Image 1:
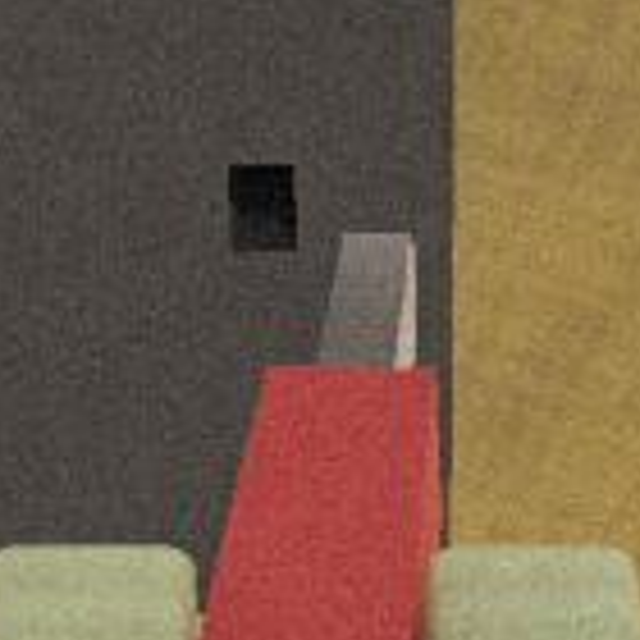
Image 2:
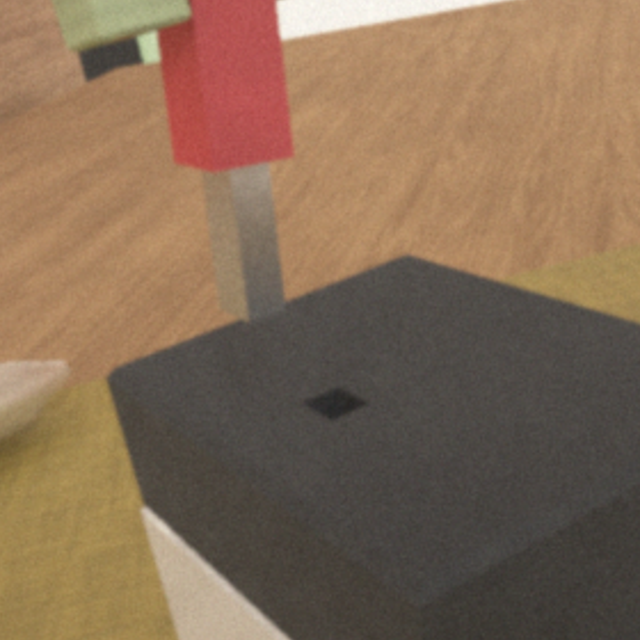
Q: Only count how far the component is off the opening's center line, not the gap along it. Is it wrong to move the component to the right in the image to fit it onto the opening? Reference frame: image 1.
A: Yes
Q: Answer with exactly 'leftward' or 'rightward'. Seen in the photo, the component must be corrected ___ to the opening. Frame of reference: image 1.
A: leftward
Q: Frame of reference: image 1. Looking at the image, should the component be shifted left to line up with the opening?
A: Yes
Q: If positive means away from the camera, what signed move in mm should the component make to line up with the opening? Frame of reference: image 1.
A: +4.2 mm
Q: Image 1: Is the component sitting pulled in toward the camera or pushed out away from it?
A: Pulled in toward the camera, 4.2 mm.
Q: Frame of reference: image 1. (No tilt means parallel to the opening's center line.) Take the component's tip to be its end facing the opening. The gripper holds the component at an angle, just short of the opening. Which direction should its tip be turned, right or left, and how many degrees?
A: Left, 7 degrees
